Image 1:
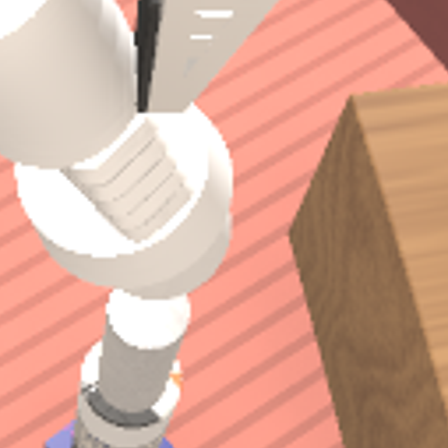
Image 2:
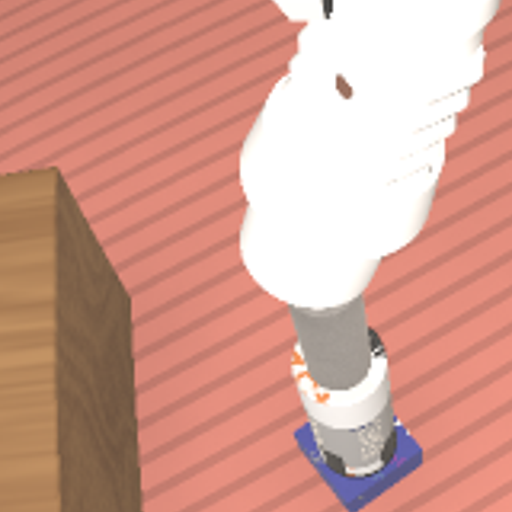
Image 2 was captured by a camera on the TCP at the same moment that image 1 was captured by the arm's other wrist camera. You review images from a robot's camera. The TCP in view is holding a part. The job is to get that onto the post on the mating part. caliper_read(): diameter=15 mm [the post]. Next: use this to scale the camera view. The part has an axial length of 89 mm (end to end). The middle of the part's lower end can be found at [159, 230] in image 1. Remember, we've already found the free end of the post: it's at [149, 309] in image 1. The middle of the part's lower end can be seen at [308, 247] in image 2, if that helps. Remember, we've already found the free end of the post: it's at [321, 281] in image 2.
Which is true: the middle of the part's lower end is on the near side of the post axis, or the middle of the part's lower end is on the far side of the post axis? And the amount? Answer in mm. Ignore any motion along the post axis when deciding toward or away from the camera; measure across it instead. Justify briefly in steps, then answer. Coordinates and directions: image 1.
Image 1: leading end at [159, 230], post at [149, 309]
Image 2: leading end at [308, 247], post at [321, 281]
Let g be the gap along the axis, d the offset away from image 1's camera, and s the offset to the right in image 1
s ≈ -1.5 mm
In image 1 it looks 13.1 mm out along the axis: 0.37 g + 0.93 d + 0.01 s = 13.1
In image 2 it looks 6.2 mm out along the axis: 0.45 g - 0.79 d + 0.43 s = 6.2
Solving: g = 23.5 mm, d = 4.7 mm
Answer: far side, 4.7 mm
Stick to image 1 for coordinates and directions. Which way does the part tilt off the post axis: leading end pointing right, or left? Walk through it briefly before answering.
Leading end at [159, 230]
50 mm back along its center line: [77, 112]
If it were straight, that would be at [196, 65]
The difference has a component of 105.1 px left
At about 7.84 px/mm, that's 105.1 / 7.84 = 13.4 mm
Its back end leans asin(13.4 / 50) = 16° that way, so its leading end points right
Answer: right
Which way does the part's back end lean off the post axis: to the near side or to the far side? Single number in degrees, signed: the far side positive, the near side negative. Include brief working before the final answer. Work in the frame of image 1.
Leading end at [159, 230]
50 mm back along its center line: [77, 112]
If it were straight, that would be at [196, 65]
The difference has a component of 60.8 px to the near side
At about 6.64 px/mm, that's 60.8 / 6.64 = 9.2 mm
Its back end leans asin(9.2 / 50) = 11° that way, so its leading end points to the far side
Answer: -11
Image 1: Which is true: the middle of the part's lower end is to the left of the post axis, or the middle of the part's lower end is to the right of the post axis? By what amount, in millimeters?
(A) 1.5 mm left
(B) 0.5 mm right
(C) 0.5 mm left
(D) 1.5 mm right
A
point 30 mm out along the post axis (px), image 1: [166, 240]
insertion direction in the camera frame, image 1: [-0.01, 0.40, 0.92]
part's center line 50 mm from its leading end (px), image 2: [387, 52]
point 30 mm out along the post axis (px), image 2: [305, 204]
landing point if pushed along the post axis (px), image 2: [321, 304]
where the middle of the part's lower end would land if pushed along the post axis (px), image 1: [146, 284]
